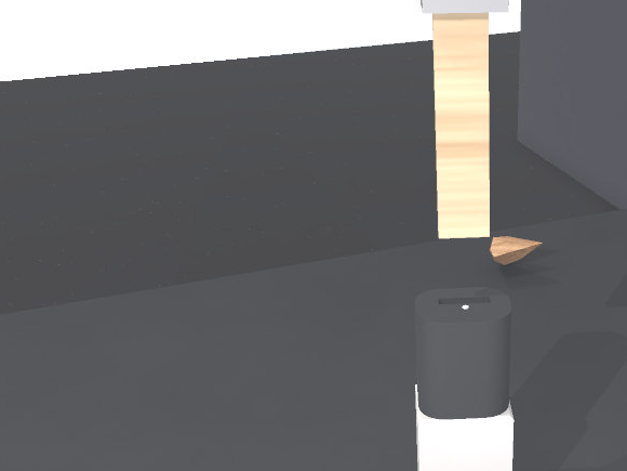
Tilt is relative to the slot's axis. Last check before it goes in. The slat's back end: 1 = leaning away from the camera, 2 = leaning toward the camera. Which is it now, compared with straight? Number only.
1
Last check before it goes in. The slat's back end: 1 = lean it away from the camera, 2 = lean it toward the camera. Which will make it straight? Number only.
2
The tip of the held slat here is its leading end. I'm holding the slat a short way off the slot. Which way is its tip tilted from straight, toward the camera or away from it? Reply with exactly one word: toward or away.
toward
